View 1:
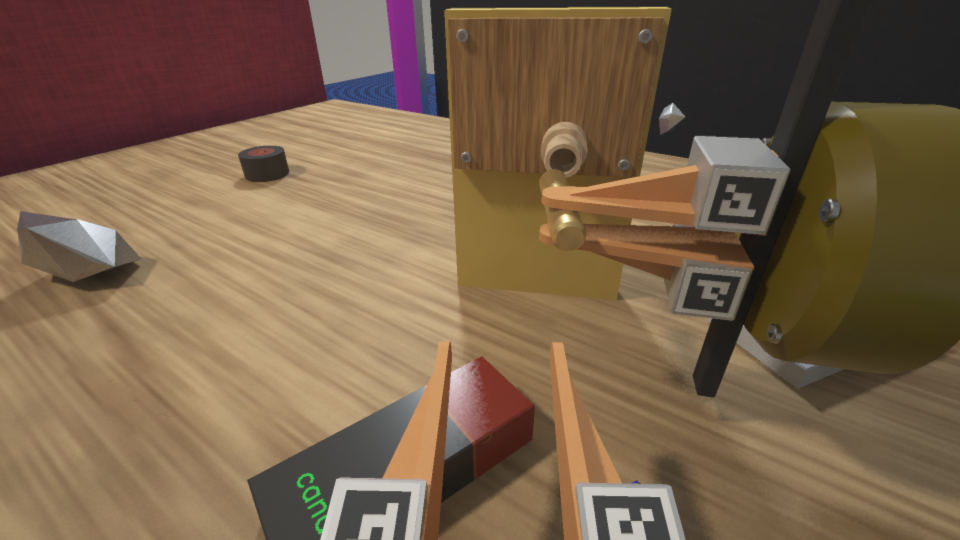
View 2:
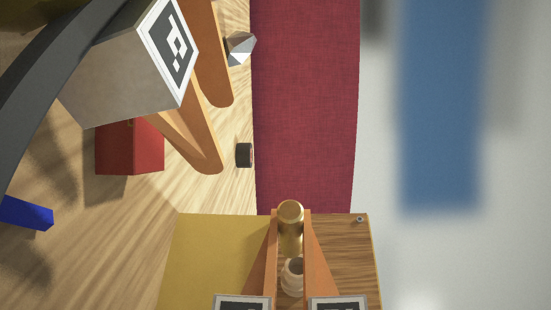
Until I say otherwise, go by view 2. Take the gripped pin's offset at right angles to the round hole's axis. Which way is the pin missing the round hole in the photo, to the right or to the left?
It's missing it to the left.

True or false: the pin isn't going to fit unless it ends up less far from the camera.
True

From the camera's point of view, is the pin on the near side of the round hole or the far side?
The far side.

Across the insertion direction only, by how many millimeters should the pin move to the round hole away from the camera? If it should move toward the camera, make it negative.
-2.9 mm

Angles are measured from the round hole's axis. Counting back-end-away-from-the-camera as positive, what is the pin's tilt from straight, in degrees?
-9.3 degrees
